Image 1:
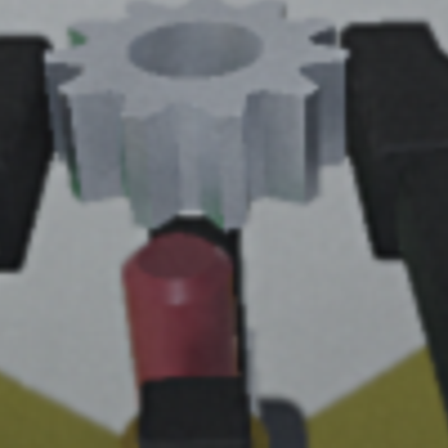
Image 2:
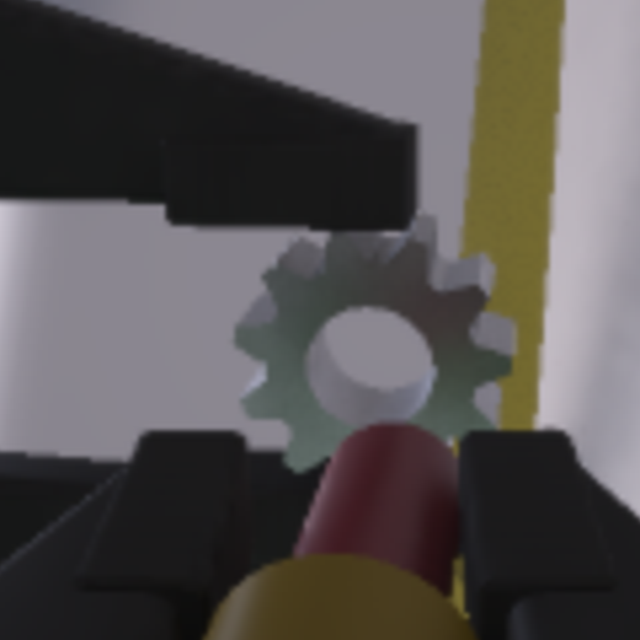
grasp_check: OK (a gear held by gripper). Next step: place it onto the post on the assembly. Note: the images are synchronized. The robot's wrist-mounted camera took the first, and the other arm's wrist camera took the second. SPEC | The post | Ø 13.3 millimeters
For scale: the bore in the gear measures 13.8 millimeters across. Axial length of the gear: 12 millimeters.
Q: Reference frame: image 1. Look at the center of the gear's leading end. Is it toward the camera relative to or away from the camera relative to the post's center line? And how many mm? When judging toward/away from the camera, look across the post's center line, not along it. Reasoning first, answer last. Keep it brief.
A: Image 1: leading end at (201, 149), post at (175, 255)
Image 2: leading end at (369, 369), post at (398, 478)
Let g be the gap along the axis, d the offset away from image 1's camera, and s the offset to the right in image 1
s ≈ 3.8 mm
In image 1 it looks 11.0 mm out along the axis: 0.81 g + 0.59 d - 0.01 s = 11.0
In image 2 it looks -6.0 mm across the axis (right is positive): 0.98 d - 0.18 s = -6.0
Solving: g = 17.6 mm, d = -5.4 mm
Final answer: Toward, 5.4 mm
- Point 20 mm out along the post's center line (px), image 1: (163, 108)
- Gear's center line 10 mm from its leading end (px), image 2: (381, 338)
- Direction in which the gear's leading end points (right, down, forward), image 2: [-0.10, 0.27, -0.96]
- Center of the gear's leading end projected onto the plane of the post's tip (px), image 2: (343, 435)
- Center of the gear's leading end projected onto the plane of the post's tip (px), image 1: (210, 281)
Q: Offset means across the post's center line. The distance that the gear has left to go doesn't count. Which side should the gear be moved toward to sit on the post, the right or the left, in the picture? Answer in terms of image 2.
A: right
